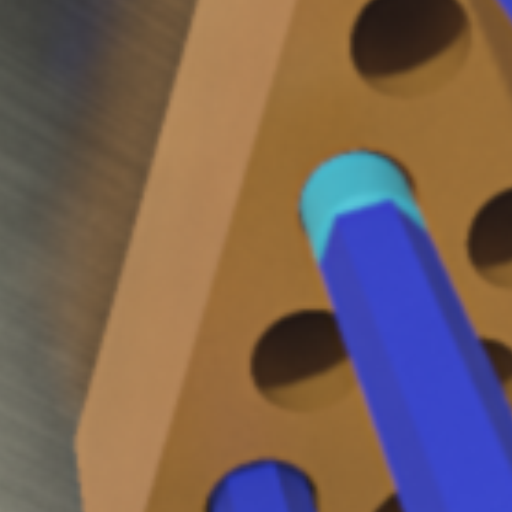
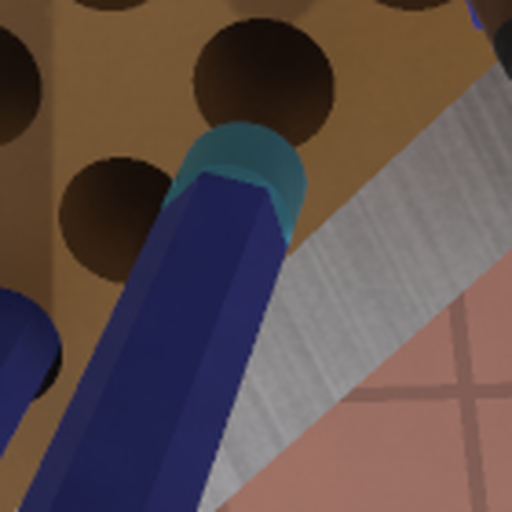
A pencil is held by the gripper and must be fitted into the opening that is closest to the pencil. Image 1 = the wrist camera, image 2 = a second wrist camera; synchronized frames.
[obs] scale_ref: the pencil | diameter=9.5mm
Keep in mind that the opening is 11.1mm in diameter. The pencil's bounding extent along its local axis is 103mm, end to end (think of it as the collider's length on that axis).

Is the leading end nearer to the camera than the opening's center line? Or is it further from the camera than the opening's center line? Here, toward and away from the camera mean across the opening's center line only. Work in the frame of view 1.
Nearer

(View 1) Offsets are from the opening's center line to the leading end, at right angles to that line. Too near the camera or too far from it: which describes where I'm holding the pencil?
Too near the camera.

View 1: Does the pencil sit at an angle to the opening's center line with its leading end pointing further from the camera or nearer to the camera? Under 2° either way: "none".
none

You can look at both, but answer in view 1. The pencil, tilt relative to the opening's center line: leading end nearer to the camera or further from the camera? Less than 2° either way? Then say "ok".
ok

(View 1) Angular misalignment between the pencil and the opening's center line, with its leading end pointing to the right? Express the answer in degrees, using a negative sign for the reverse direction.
0
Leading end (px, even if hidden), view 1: (353, 198)
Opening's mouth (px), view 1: (358, 205)
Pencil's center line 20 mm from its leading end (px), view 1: (395, 302)
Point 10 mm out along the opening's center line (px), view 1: (379, 254)
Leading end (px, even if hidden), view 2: (245, 176)
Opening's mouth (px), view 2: (263, 86)
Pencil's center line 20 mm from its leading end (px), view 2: (200, 287)
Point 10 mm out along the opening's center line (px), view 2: (242, 130)
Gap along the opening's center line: 7.4 mm
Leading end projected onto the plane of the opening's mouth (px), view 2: (260, 142)
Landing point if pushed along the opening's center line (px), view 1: (338, 164)

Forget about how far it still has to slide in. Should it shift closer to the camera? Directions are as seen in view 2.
Yes

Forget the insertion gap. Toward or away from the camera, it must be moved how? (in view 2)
Toward the camera
